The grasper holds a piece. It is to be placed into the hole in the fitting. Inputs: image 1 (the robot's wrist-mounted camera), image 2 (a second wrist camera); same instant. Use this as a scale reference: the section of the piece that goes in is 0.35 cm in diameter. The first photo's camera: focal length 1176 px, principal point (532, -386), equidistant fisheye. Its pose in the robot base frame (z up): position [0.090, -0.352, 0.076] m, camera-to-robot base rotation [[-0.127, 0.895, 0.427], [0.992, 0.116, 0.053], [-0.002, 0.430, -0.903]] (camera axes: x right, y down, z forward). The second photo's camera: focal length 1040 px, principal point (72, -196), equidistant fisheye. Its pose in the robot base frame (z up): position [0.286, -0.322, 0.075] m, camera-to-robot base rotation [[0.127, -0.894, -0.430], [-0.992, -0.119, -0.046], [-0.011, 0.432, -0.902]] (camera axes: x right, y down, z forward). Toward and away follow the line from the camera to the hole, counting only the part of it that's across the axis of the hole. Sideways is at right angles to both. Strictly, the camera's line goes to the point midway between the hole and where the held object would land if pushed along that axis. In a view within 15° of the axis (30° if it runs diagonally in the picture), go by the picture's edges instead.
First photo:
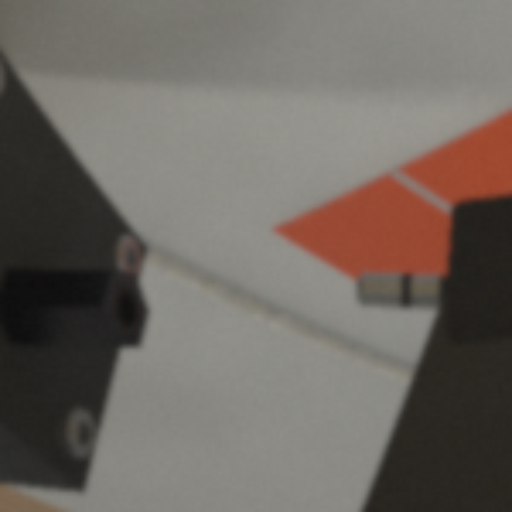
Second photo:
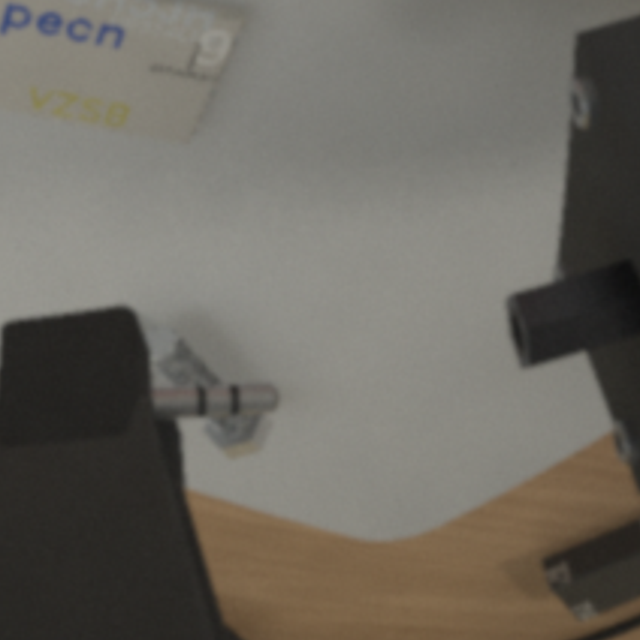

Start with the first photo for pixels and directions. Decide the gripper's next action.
Tilt the piece's back end 8° up in the image and 11° toward the camera, pivoting on its tip. Move the piece 1.2 mm down in the image and 1.8 mm away from the camera. Then push it straight in.
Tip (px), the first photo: (358, 289)
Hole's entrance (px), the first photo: (126, 309)
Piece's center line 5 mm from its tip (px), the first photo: (411, 291)
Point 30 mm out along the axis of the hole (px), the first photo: (401, 298)
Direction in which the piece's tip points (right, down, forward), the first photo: [-1.00, 0.01, 0.01]
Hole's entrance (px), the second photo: (517, 332)
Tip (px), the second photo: (276, 397)
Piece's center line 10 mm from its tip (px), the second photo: (183, 402)
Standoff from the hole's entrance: 26.4 mm
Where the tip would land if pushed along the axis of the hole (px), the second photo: (516, 342)
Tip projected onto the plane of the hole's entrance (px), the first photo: (117, 298)
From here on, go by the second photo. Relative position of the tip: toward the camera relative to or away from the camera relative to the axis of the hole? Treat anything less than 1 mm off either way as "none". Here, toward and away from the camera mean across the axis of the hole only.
Away
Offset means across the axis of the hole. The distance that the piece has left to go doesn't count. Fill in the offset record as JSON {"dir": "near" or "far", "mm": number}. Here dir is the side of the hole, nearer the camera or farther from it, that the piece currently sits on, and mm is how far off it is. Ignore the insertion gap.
{"dir": "far", "mm": 1.8}
